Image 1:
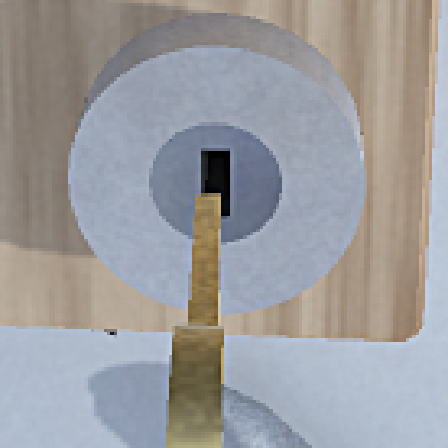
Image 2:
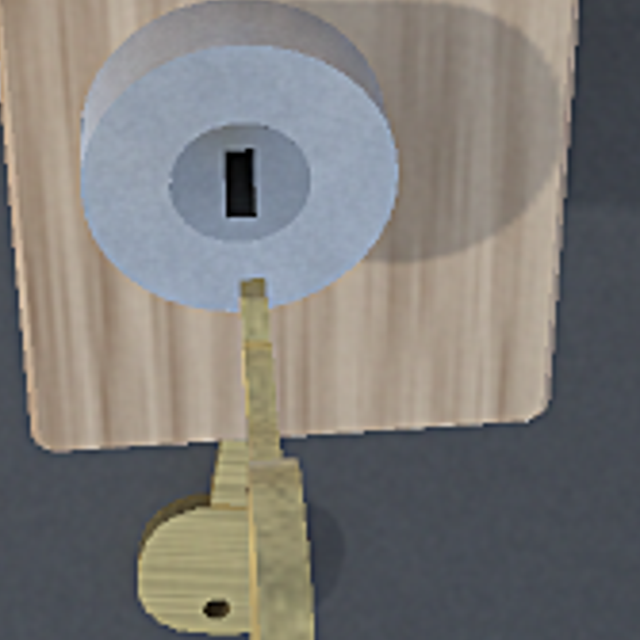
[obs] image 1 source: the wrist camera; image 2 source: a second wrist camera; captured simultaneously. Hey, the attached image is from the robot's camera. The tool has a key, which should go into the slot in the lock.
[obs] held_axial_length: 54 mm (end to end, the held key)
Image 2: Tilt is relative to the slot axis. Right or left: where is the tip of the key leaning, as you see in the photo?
right
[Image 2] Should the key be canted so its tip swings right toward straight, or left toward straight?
Left
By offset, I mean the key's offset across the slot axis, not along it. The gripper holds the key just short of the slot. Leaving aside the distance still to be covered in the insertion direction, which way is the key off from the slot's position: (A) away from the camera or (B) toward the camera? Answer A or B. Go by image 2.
A
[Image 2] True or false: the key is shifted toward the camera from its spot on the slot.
False
